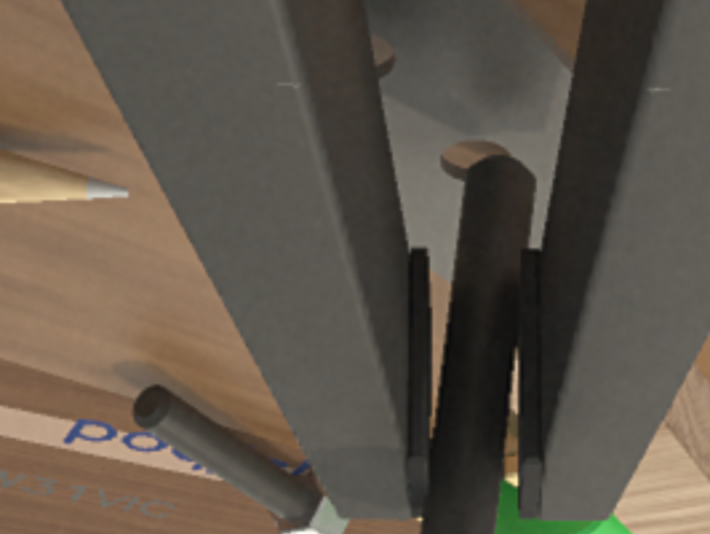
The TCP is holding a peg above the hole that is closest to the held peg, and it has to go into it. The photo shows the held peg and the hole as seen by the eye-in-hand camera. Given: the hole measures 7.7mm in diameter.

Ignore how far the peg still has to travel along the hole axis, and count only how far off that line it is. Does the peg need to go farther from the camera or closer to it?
Farther from the camera, by 5.4 mm.
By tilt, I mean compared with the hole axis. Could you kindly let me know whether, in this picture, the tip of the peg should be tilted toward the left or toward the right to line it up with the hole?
The tip should be tilted toward the left.
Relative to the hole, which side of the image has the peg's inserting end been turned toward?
Right
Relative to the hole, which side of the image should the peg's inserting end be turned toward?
Left
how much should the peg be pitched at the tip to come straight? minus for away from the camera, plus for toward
-7°
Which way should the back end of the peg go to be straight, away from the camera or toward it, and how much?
Toward the camera, 7 degrees.
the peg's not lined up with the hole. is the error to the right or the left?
to the right
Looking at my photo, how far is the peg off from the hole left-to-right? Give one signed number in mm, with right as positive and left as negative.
+2.7 mm
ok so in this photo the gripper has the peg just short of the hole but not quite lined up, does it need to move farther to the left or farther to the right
farther to the left
